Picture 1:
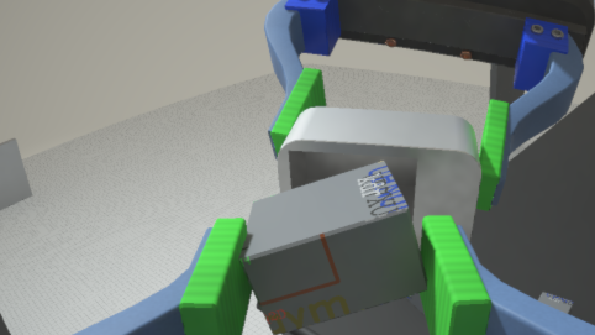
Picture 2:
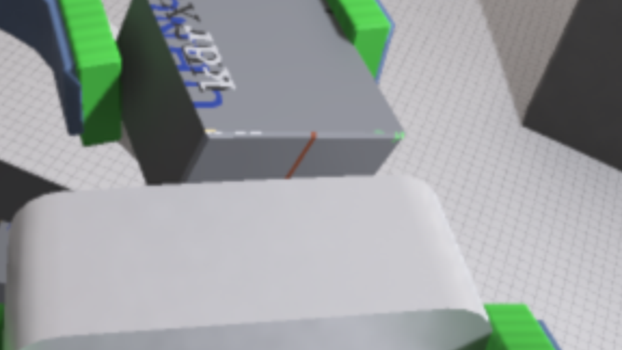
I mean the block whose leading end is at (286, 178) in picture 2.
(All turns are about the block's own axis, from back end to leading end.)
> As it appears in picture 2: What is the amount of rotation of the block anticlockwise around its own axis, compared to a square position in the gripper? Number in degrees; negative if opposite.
-17
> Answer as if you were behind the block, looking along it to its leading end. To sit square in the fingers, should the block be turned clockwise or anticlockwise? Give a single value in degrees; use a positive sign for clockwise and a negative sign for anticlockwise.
+17
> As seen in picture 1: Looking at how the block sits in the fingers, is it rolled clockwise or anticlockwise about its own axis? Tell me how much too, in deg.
Anticlockwise, 17°
